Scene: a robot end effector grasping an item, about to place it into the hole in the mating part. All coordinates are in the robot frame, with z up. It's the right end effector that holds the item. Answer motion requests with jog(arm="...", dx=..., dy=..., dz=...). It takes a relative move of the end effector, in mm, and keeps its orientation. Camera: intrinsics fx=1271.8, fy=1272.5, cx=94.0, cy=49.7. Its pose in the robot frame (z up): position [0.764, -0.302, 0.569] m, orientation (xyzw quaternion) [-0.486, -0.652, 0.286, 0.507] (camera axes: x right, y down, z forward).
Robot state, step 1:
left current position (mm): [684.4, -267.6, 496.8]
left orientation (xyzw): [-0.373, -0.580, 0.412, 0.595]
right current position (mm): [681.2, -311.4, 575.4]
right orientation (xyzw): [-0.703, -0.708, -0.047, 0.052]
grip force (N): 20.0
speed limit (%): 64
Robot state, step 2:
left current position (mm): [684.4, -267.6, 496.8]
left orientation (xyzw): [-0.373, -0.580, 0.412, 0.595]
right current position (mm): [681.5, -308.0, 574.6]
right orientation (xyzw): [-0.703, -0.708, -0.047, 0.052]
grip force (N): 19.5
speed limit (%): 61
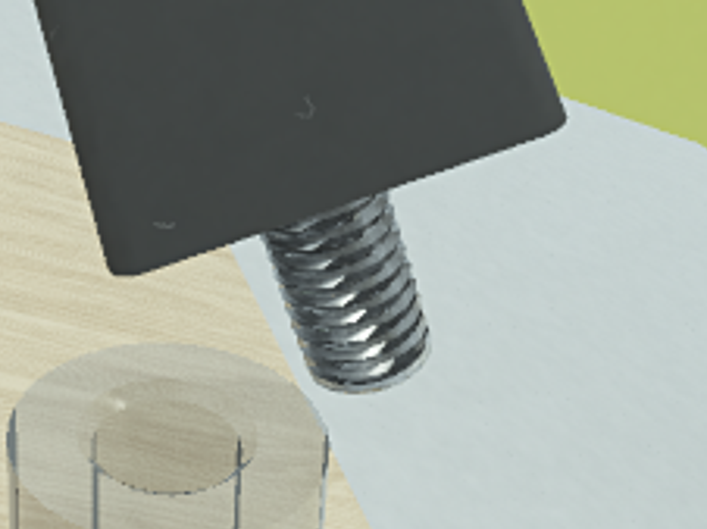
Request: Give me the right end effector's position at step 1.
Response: [681.2, -311.4, 575.4]
